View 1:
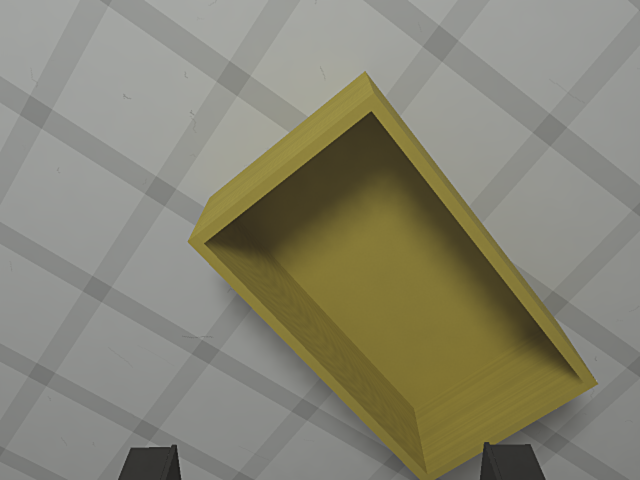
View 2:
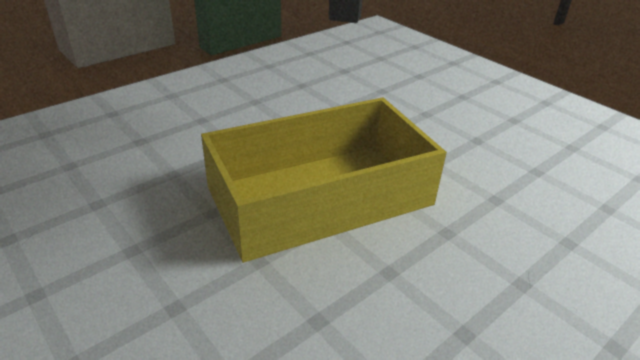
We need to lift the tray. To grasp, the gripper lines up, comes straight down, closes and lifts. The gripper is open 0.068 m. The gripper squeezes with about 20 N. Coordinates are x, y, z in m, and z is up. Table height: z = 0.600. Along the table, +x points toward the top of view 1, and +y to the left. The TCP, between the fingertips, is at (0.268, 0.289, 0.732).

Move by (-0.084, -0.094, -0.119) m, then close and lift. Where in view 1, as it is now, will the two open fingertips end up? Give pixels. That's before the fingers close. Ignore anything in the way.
(458, 422) and (608, 420)

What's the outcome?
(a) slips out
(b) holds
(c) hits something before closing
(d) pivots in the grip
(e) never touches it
c

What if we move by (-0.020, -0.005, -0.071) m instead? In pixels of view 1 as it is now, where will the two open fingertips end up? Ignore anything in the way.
(242, 363) and (441, 361)
